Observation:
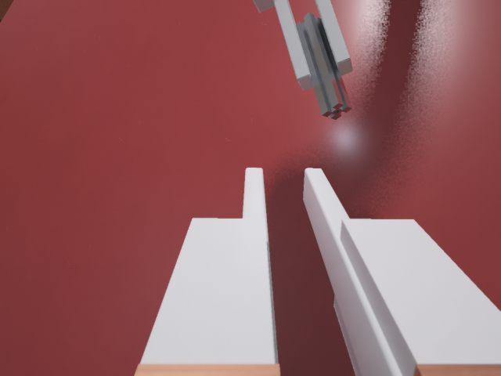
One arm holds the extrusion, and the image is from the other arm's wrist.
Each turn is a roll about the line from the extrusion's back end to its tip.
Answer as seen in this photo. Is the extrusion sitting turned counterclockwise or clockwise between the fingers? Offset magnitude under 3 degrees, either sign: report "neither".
Counterclockwise
